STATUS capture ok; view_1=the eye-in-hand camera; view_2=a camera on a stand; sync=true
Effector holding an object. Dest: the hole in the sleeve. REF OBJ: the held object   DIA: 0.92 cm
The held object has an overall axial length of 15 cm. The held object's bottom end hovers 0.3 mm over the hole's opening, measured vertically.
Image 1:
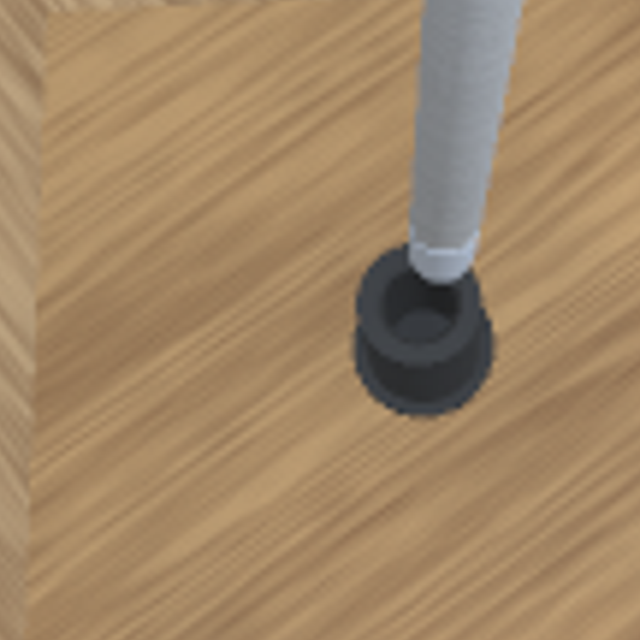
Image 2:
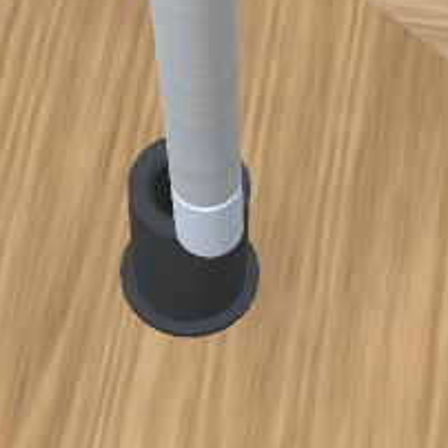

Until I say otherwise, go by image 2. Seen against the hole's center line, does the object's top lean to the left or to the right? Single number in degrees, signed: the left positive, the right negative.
2
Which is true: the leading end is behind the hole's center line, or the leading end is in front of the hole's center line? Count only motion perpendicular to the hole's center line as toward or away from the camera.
In front
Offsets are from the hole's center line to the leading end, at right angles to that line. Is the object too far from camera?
No
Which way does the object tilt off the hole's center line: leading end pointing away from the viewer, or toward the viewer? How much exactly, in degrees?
Away, 2°
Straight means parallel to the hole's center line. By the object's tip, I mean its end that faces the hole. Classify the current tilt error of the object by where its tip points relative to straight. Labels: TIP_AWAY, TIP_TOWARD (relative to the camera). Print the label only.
TIP_AWAY
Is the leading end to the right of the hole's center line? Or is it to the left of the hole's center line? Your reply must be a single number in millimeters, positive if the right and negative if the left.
3
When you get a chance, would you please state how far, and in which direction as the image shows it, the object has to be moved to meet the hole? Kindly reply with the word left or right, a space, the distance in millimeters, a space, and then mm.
left 3 mm
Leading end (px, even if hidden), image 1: (441, 250)
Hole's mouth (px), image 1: (419, 302)
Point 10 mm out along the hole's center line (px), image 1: (416, 283)
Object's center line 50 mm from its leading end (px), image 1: (457, 125)
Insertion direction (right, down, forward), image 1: [-0.02, 0.36, 0.93]
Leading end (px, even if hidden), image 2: (209, 230)
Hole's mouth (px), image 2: (188, 185)
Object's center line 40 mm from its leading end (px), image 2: (198, 68)
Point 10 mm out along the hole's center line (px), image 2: (188, 146)
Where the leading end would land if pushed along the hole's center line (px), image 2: (209, 231)
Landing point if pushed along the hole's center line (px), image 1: (441, 251)
